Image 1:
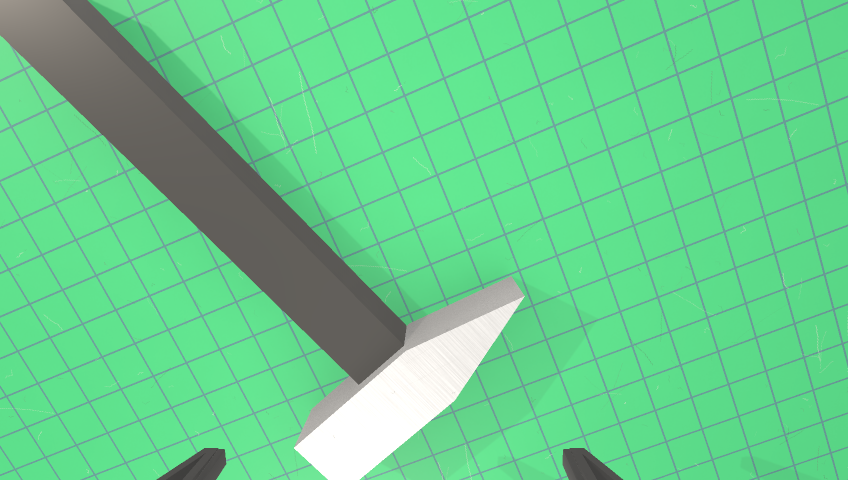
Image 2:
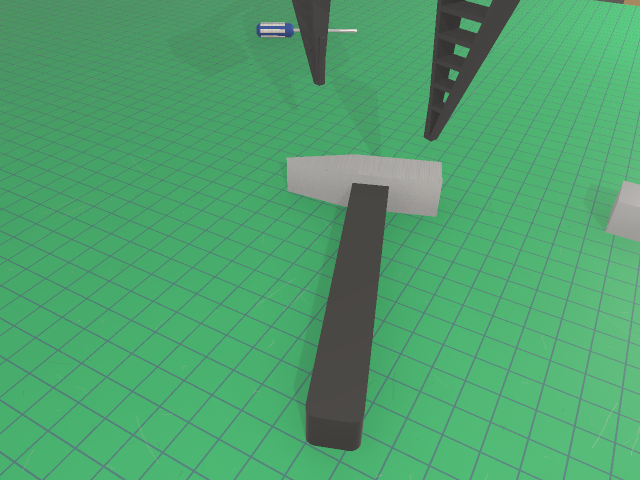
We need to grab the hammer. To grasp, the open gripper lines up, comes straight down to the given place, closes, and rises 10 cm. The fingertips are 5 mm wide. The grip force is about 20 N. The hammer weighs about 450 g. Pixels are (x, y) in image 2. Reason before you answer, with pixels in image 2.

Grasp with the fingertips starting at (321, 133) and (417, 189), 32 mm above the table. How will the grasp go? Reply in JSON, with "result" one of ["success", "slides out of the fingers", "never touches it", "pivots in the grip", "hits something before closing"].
Way in: clear.
Between the pads: nothing. They close 7 mm short of it.
Answer: {"result": "never touches it"}
